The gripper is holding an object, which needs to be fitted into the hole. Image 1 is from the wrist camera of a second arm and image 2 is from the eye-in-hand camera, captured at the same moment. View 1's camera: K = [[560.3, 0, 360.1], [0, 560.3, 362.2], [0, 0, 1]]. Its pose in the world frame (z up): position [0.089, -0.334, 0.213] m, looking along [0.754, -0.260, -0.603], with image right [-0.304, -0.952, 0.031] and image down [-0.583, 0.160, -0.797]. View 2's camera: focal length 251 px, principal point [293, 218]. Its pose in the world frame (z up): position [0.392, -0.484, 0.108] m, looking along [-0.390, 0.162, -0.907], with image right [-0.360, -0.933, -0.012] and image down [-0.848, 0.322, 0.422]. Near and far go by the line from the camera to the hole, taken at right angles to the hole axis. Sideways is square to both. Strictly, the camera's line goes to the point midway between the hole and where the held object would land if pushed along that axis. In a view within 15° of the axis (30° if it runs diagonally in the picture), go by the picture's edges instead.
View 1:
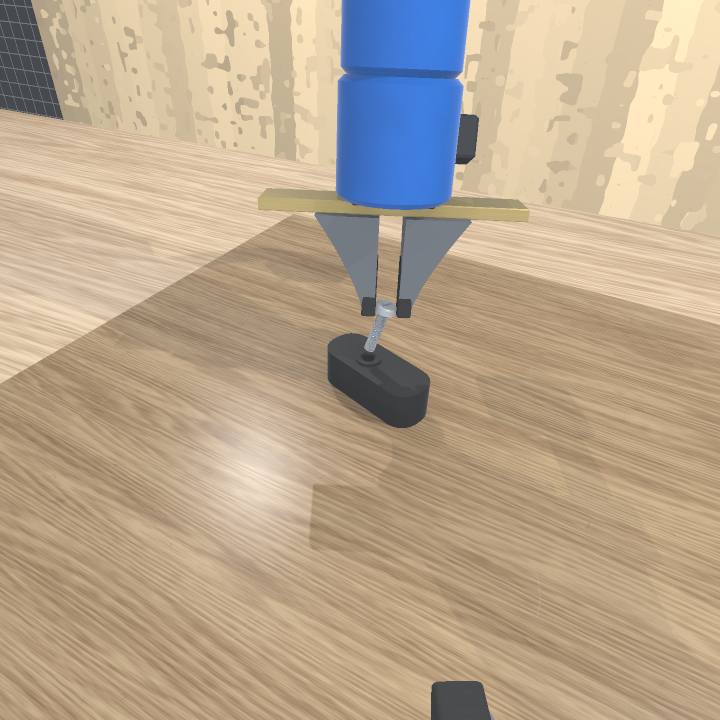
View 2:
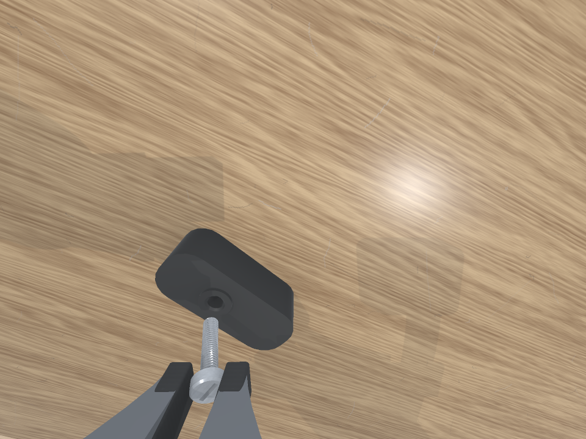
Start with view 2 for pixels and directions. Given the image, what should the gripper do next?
Tilt the object's tail end 14° left and 9° farther from the camera, pivoting on its tip. Shift the object 1 mm left and 3 mm closer to the camera. Then slide it straight in.
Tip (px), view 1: [369, 348]
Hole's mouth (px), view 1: [368, 356]
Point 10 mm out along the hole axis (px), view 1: [369, 342]
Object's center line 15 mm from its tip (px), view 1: [378, 327]
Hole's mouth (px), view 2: [214, 303]
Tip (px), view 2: [210, 322]
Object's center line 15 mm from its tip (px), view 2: [209, 353]
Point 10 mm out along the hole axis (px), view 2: [207, 321]
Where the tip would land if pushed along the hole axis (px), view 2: [216, 308]
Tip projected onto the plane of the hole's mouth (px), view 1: [368, 359]
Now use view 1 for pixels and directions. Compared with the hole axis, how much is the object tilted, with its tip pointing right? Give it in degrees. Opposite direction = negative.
-16
